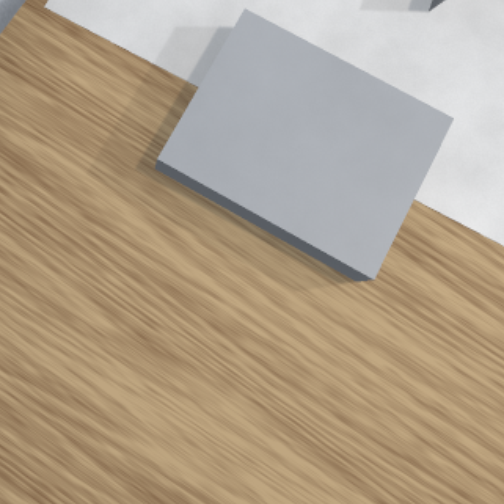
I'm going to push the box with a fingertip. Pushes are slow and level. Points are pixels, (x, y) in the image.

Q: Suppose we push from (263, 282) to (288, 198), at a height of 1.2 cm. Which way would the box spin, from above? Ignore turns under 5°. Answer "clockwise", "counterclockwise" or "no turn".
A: no turn
